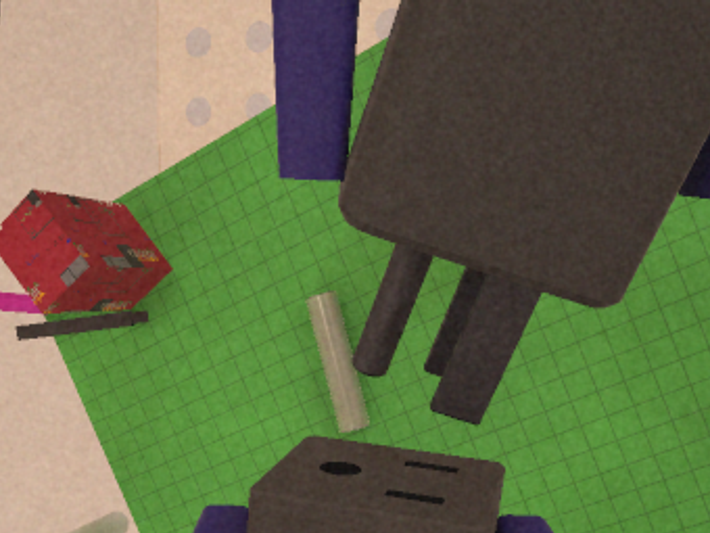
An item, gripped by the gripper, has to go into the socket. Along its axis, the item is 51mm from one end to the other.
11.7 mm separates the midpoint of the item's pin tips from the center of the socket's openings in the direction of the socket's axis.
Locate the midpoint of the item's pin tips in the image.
(411, 384)

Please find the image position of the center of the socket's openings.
(384, 475)

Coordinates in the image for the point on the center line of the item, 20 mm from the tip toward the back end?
(474, 233)

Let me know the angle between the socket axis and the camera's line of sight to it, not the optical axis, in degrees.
71

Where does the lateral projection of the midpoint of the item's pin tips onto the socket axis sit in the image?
(393, 387)

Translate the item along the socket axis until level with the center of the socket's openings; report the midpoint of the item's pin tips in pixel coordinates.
(401, 470)

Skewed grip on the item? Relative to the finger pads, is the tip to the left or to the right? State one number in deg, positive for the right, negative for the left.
-15

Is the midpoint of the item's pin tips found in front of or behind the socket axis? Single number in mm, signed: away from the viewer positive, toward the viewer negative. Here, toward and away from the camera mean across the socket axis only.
2.6

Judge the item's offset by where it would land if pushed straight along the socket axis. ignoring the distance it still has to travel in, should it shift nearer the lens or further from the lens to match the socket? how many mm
nearer the lens, 2.6 mm

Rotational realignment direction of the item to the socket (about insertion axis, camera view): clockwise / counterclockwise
clockwise

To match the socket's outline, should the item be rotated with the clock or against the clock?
with

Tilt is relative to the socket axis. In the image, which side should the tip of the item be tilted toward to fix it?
Right

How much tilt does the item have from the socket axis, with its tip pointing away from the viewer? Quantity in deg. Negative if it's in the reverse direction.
8

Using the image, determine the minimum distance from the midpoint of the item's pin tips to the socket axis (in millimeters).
3.4
